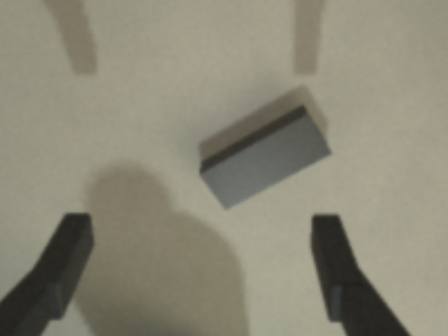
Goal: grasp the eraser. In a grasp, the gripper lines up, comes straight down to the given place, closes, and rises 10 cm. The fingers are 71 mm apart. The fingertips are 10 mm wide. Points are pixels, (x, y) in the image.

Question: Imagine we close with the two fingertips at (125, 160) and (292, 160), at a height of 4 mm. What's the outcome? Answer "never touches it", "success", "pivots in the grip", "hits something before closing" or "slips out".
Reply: hits something before closing
